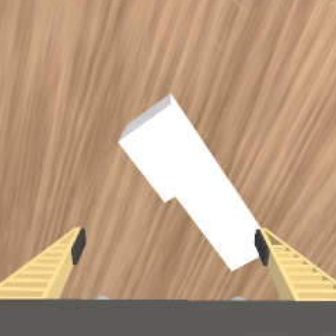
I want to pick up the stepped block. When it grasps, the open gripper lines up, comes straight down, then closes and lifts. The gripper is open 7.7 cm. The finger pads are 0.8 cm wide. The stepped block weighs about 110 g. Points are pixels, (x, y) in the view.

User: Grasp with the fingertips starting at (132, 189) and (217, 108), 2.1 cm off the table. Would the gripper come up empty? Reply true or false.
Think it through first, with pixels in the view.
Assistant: Way in: clear.
The fingers overlap it by 2.6 cm from their tips.
Width at the pads: 3.7 cm
Once gripped, the pads press on it about 10° from head-on.
Weight: about 110 g
Center of mass: (189, 173), 2.1 cm horizontally from the middle of where it's gripped
The pads can hold that.
Answer: false
